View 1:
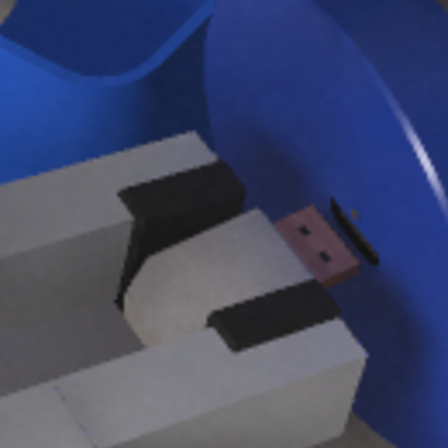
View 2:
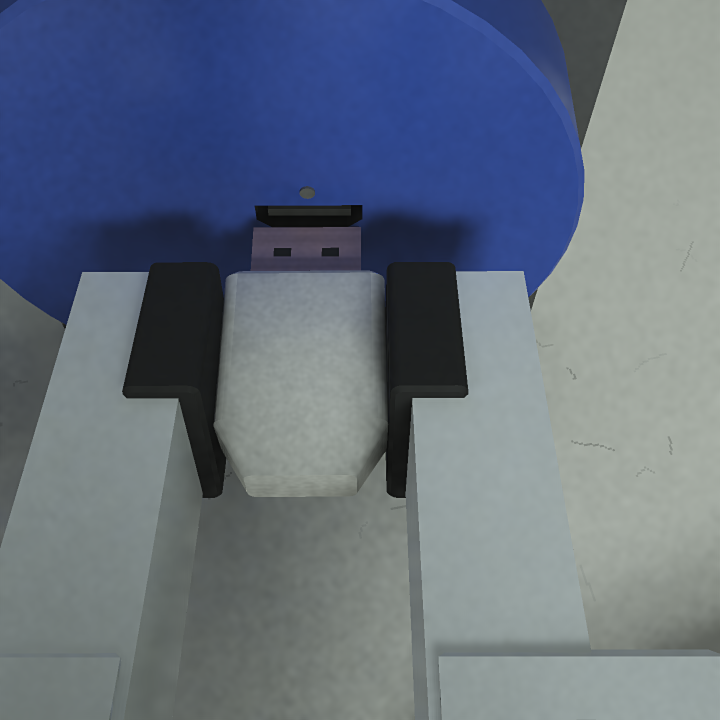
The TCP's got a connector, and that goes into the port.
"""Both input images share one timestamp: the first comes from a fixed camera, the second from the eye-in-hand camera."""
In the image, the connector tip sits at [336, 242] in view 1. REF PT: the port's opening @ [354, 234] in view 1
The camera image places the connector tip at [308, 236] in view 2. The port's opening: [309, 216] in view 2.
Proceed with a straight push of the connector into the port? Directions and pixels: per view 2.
Yes. It's lined up and straight, so push it straight in.

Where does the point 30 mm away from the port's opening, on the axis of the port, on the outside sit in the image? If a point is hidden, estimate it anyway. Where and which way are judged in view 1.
[192, 309]

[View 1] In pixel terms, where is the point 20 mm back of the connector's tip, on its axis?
[229, 292]

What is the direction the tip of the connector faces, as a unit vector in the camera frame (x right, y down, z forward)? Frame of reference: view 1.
[0.83, -0.35, 0.44]

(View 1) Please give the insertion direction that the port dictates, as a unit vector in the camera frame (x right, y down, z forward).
[0.83, -0.35, 0.43]

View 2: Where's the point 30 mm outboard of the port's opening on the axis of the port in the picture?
[303, 417]

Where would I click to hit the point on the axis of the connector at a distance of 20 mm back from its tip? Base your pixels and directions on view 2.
[304, 367]

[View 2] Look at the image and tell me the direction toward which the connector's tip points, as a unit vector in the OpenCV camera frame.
[-0.01, -0.87, 0.50]

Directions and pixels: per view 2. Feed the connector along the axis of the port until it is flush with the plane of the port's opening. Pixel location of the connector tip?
[308, 216]

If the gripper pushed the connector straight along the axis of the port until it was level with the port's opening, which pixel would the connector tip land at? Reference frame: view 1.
[354, 233]
